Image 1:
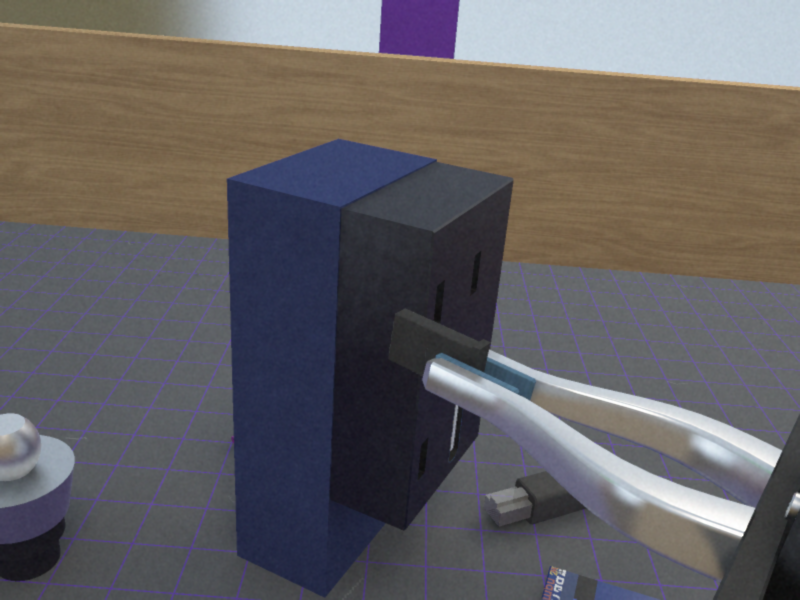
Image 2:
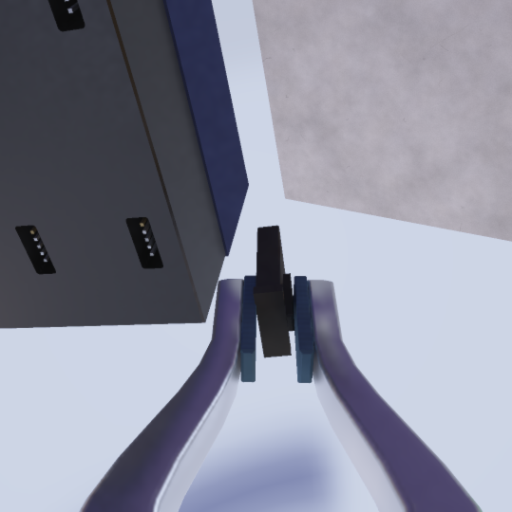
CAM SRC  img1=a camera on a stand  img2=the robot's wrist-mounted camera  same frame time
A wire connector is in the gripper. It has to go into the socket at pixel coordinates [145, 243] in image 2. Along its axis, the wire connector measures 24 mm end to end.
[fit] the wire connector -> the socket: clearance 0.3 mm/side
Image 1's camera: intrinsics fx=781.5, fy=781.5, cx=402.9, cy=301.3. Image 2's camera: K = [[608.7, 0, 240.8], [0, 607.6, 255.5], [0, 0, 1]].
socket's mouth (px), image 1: (438, 305)
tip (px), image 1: (396, 333)
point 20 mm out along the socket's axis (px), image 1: (506, 324)
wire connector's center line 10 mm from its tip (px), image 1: (429, 349)
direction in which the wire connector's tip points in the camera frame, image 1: [-0.81, -0.36, 0.47]
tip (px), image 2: (271, 252)
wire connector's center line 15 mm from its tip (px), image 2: (272, 295)
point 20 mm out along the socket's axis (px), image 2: (115, 305)
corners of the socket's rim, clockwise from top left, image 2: (124, 218), (147, 216), (164, 268), (142, 269)
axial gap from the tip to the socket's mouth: 1 mm
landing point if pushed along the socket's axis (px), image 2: (272, 249)
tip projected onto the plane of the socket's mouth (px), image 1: (392, 332)

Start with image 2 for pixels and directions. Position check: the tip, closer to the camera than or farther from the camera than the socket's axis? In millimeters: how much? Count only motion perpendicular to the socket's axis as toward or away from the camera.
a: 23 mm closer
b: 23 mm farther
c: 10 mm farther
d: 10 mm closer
d

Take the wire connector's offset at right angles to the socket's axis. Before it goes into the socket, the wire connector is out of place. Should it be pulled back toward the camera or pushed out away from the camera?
Pushed out

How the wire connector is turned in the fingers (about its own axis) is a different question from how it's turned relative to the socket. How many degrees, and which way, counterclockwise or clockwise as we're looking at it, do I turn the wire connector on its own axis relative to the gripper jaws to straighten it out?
8 degrees clockwise

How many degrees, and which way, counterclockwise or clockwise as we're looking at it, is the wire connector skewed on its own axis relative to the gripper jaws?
8 degrees counterclockwise

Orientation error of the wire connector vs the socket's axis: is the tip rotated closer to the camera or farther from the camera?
farther

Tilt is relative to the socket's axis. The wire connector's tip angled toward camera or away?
away

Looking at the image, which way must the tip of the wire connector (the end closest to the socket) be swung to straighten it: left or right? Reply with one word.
right

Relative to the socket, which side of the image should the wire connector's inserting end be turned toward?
Right

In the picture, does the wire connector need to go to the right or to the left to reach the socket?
It needs to go to the left.
